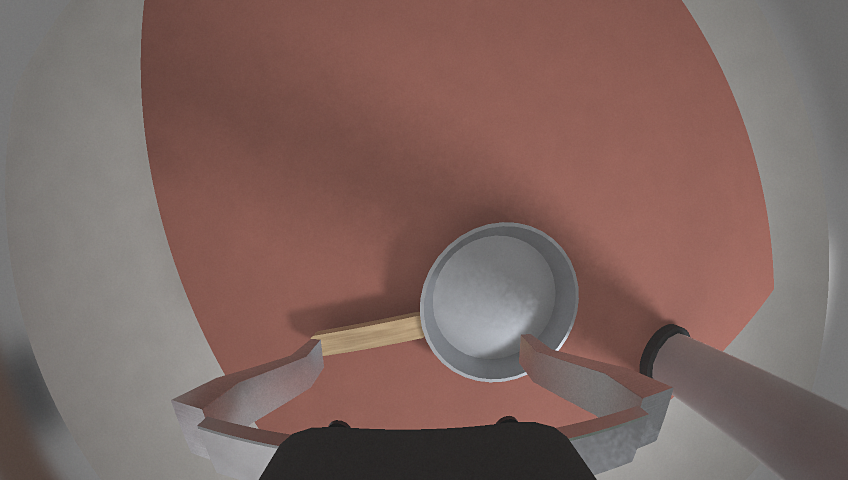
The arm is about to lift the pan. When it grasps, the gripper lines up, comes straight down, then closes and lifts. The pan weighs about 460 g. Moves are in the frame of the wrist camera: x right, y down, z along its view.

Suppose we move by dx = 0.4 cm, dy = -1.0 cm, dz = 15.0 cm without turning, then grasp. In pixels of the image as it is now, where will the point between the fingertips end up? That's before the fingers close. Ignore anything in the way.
(426, 283)

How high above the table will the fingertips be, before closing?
2.0 cm

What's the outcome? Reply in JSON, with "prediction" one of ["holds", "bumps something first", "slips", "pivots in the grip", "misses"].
{"prediction": "pivots in the grip"}
